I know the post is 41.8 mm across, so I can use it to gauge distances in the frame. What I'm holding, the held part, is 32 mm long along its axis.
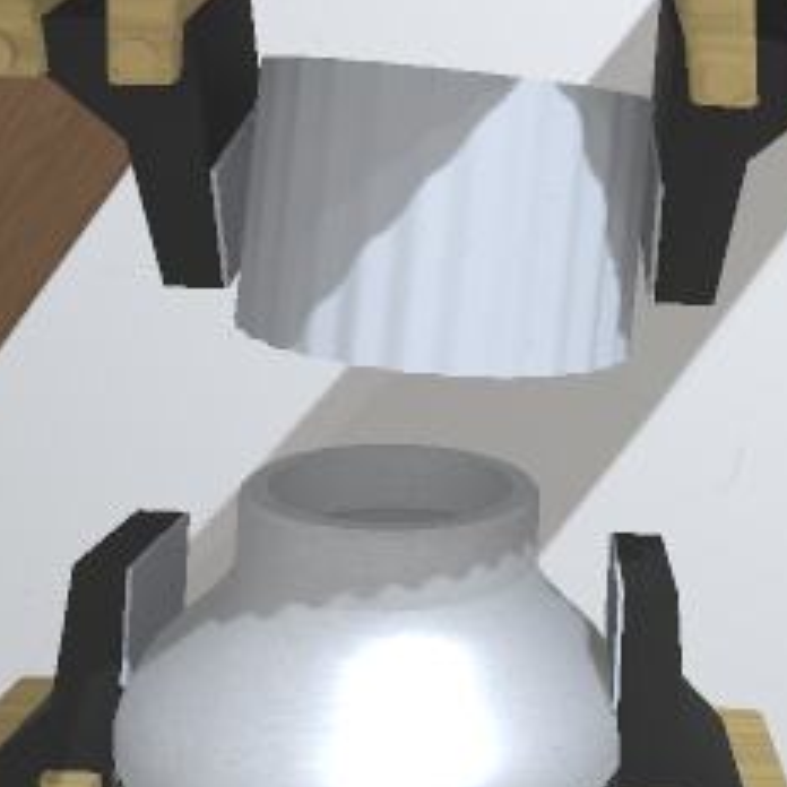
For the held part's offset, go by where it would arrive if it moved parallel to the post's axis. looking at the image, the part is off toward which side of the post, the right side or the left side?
the right side
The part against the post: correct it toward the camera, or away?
away
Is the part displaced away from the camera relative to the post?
No
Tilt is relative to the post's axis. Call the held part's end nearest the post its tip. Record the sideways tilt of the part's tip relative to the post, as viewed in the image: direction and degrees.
Left, 3°
